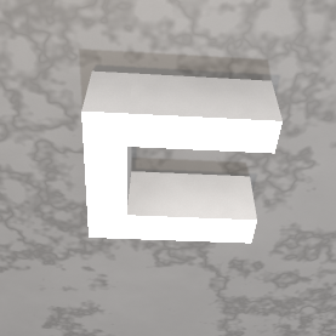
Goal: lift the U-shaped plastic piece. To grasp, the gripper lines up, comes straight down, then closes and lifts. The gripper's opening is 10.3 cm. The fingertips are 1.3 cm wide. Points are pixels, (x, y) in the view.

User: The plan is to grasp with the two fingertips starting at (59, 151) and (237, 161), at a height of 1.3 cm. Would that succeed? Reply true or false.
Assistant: true
